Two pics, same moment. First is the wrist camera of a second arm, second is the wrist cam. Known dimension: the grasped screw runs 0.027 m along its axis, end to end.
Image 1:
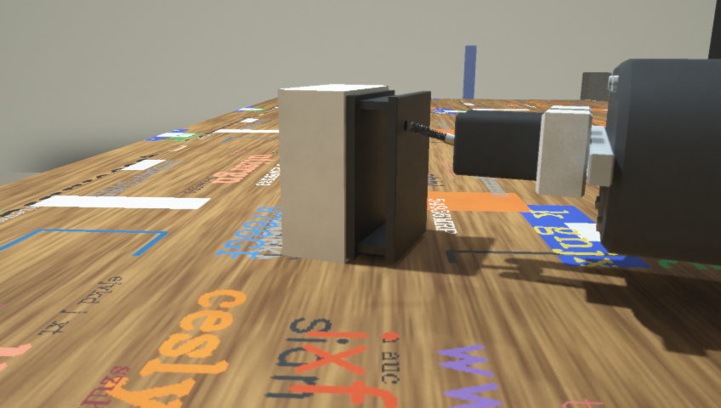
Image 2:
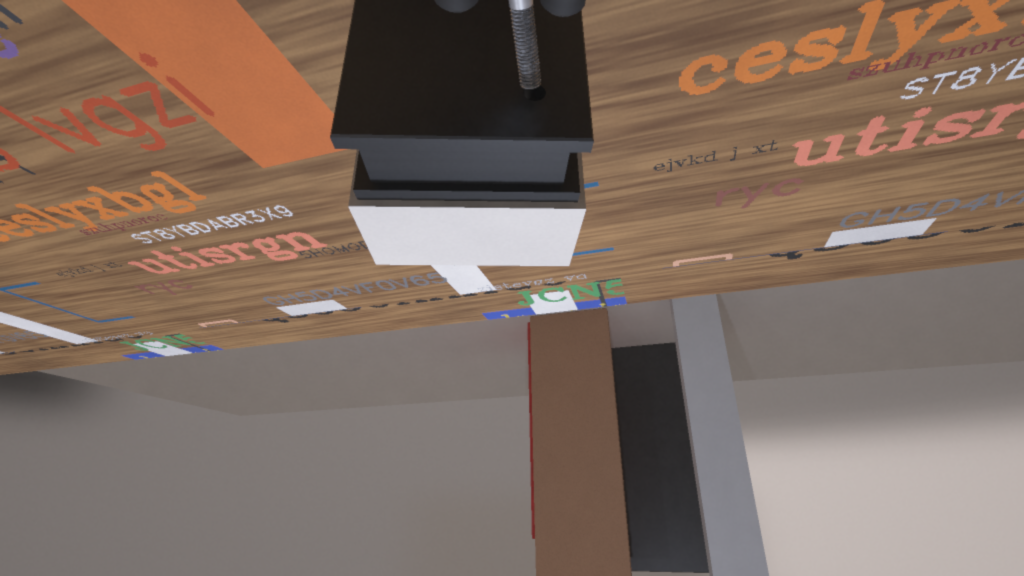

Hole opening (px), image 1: (405, 125)
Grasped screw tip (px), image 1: (410, 126)
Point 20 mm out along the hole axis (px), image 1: (459, 128)
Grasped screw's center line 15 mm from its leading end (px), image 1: (449, 139)
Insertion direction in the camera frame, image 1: [-0.93, -0.09, 0.35]
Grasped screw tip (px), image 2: (530, 84)
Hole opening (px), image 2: (534, 92)
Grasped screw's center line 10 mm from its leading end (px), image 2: (524, 27)
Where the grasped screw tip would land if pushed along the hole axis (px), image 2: (530, 91)
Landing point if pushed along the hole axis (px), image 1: (406, 126)

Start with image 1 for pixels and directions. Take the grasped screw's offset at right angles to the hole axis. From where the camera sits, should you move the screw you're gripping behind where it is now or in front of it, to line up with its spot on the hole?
In front

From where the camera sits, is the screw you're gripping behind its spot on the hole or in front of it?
Behind

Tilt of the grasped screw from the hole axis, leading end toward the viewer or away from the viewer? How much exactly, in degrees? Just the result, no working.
Toward, 12°

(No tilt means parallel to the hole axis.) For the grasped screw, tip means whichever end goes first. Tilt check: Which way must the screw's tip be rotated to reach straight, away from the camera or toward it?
The tip must be rotated 12° away from the camera.

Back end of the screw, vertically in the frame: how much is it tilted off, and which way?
15°, down

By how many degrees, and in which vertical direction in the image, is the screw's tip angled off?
15° up

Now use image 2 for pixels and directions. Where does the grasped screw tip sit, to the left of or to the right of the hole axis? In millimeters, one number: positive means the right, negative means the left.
-1

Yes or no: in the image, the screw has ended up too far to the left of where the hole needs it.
Yes
